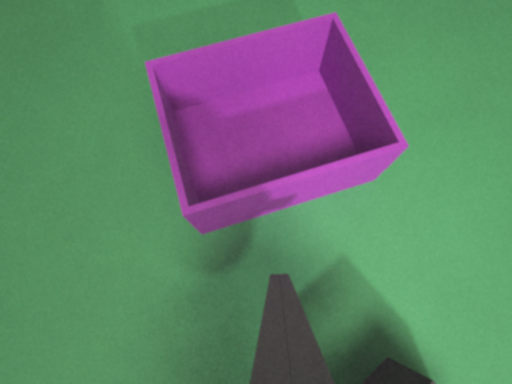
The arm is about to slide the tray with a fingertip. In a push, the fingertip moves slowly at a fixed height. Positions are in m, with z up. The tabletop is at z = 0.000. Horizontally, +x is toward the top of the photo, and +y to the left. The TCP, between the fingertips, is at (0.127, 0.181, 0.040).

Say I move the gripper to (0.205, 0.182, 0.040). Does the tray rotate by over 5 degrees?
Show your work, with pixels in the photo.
The push goes from (279, 276) to (274, 144).
In the photo, it goes mostly up.
The center of mass is at (267, 130). Projected to the push's height, it's at (268, 113).
The push's line passes through the center of mass.
Pushing up, through the center of mass, slides it with almost no turn.
Answer: No.
